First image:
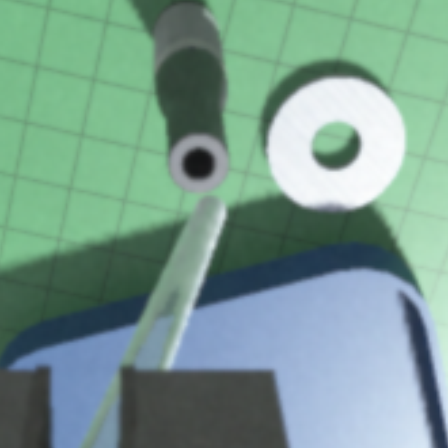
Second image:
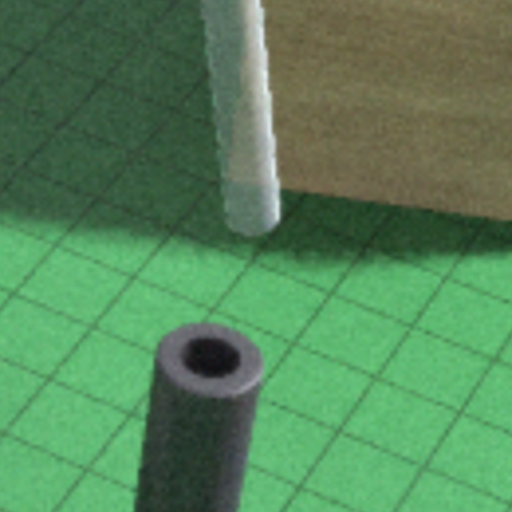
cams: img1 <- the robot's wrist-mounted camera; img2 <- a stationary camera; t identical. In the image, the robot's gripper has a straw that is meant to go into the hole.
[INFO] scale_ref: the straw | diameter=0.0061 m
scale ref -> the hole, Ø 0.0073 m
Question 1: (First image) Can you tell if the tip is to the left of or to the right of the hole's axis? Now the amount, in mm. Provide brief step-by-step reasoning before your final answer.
Tip at [210, 210], hole at [198, 164]
Gap along the axis ≈ 20.9 mm
Pushed straight in, it lands at [206, 174]
Its miss has a component of 6.4 px to the right
Scale that way ≈ 4.84 px/mm
Offset = 6.4 / 4.84 = 1.3 mm
=> 1.3 mm right

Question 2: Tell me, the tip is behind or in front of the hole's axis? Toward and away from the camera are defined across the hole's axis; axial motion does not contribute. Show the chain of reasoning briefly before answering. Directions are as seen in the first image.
The first image: tip at [210, 210], hole at [198, 164]
The second image: tip at [253, 216], hole at [209, 357]
Let g be the gap along the axis, d the offset away from the first image's camera, and s the offset to the right in the first image
s ≈ 1.3 mm
In the first image it looks 9.0 mm out along the axis: 0.33 g + 0.94 d - 0.01 s = 9.0
In the second image it looks 16.4 mm out along the axis: 0.74 g + 0.67 s = 16.4
Solving: g = 21.0 mm, d = 2.2 mm
=> behind

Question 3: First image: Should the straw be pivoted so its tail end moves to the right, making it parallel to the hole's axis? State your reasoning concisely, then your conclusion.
Tip at [210, 210]
50 mm back along its center line: [186, 267]
If it were straight, that would be at [221, 319]
The difference has a component of 29.7 px to the left
At about 6.09 px/mm, that's 29.7 / 6.09 = 4.9 mm
Its tail end leans asin(4.9 / 50) = 6° that way, so its tip points to the right
=> yes

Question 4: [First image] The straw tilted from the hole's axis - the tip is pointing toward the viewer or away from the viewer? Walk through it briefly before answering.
If it were straight, the straw would be seen about 21° from end-on
It's seen about 11° from end-on
Its tail end leans 21 - 11 = 10° toward the viewer, so its tip points away from the viewer
=> away
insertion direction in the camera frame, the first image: [0.00, -0.53, 0.85]
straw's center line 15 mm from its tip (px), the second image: [242, 117]
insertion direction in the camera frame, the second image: [-0.08, 0.72, 0.68]
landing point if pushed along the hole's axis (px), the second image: [230, 352]
